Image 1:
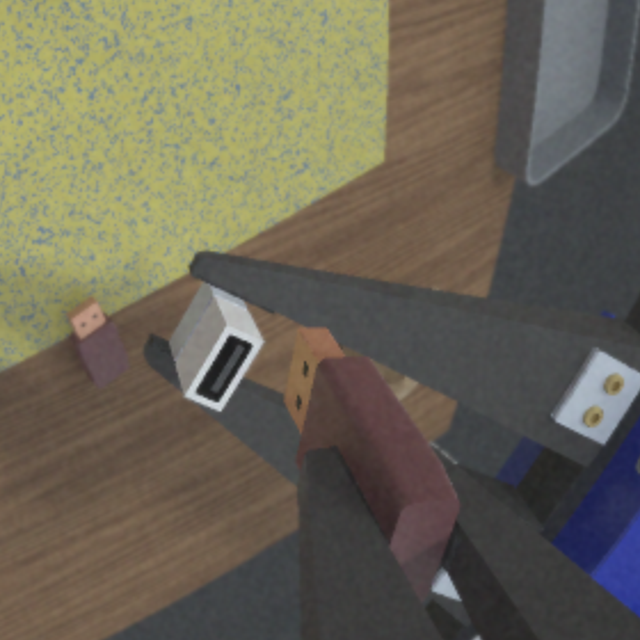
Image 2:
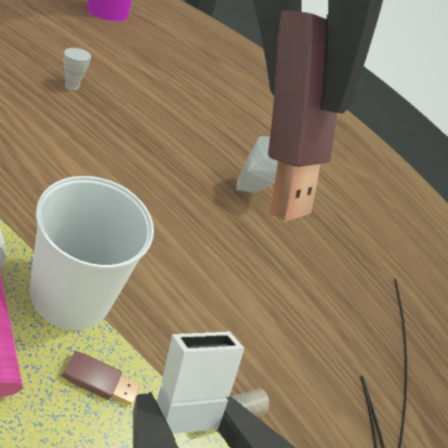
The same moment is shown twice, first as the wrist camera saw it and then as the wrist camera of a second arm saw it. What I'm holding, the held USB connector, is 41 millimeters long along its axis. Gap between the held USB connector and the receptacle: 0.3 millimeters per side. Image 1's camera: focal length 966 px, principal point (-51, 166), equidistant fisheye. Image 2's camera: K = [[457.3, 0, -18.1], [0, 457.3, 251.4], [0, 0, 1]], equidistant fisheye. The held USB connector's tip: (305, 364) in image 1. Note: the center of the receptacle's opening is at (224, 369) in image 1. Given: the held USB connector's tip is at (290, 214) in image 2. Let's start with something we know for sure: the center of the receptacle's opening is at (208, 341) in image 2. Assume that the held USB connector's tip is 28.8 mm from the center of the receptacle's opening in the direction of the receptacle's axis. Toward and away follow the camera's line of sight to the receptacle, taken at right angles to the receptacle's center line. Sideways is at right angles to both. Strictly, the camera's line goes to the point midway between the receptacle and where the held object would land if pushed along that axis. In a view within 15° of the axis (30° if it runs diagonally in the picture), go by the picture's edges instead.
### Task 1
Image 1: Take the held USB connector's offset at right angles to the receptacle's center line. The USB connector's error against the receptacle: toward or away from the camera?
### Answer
Toward

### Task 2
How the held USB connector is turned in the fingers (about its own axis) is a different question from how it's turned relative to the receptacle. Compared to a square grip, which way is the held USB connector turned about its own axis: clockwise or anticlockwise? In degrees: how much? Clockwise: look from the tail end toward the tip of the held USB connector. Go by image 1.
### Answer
0.0°

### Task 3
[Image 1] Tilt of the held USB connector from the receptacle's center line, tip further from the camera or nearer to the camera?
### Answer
nearer

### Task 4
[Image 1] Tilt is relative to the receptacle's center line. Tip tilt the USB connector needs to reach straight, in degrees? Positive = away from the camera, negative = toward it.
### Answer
+6.1°

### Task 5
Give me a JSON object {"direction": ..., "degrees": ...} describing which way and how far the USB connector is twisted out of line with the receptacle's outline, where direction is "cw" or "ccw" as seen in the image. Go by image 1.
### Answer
{"direction": "ccw", "degrees": 23.2}

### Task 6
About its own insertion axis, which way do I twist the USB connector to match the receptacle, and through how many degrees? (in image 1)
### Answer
Clockwise, through 23.2 degrees.

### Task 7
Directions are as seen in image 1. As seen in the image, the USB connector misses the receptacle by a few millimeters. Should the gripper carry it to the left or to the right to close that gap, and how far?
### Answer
To the left, 11.7 mm

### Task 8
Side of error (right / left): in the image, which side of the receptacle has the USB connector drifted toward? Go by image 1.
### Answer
Right
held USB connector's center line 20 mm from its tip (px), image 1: (352, 446)
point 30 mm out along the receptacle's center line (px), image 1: (258, 460)
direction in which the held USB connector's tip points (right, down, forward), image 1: [0.02, -0.33, 0.94]
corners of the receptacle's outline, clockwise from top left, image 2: (179, 336), (227, 334), (237, 345), (187, 348)
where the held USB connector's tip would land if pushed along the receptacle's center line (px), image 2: (262, 334)
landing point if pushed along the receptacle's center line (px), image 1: (262, 289)
